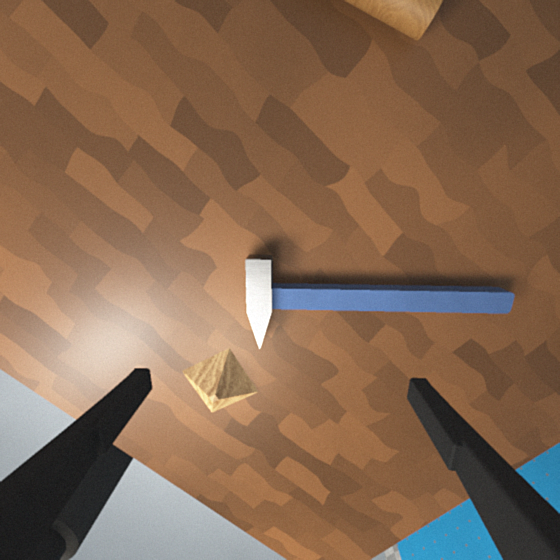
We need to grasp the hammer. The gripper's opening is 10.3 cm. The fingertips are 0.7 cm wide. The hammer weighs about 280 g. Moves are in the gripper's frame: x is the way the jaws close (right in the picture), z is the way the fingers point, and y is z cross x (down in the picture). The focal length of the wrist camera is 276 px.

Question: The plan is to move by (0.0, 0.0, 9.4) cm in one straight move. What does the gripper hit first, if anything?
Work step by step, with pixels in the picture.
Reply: Path of the gripper's tip: (278, 383) to (283, 300)
Height above the table: 15.3 cm to 5.9 cm
Nothing is in the way.
Answer: Nothing

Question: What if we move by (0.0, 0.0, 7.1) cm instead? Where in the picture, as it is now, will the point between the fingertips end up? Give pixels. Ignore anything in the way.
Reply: (282, 313)

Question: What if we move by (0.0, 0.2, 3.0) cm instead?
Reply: (280, 348)

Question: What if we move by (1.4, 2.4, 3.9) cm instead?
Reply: (305, 376)

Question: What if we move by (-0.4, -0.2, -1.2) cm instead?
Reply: (264, 400)

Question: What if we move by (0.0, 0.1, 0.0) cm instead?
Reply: (278, 385)

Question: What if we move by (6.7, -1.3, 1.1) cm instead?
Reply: (438, 345)

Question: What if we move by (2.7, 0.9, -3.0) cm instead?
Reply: (360, 476)

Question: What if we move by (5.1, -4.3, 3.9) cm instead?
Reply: (388, 260)
